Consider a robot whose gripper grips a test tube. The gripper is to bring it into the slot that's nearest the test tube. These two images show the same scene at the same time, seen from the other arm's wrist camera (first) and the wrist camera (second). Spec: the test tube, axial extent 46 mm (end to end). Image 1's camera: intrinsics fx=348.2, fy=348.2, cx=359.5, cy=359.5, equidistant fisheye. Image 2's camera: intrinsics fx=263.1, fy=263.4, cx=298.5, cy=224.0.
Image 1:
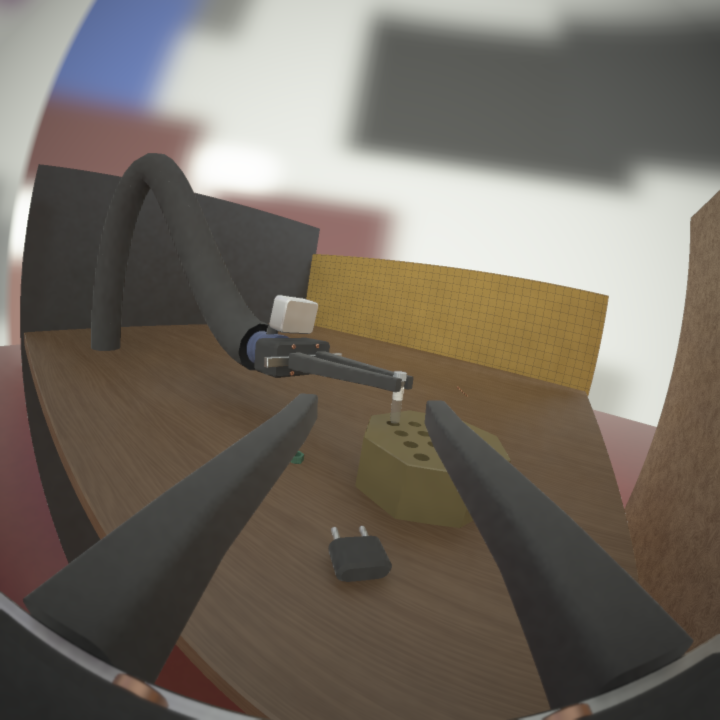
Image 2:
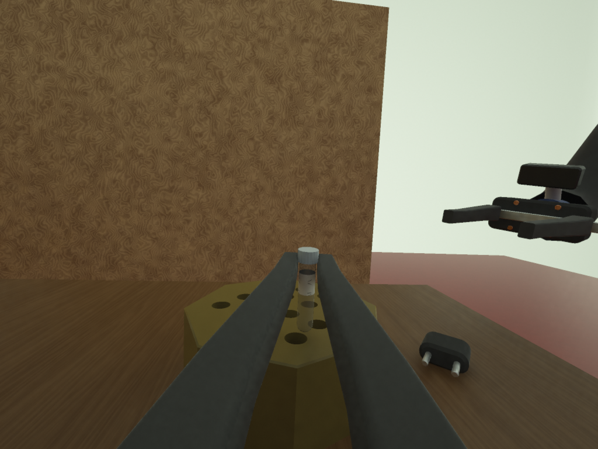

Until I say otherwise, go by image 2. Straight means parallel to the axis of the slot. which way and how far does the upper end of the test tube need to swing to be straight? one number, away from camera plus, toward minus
+4°
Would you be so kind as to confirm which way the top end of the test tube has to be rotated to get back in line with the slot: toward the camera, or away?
Away
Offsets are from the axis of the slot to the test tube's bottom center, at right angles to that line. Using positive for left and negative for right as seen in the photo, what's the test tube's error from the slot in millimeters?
-4.4 mm
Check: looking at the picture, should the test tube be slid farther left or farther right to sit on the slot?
Farther left
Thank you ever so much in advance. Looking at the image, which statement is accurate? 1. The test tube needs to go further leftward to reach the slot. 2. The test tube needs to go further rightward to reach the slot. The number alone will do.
1
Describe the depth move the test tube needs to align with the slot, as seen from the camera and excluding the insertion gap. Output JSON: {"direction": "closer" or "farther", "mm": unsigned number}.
{"direction": "closer", "mm": 4.1}
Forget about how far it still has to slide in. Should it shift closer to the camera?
Yes
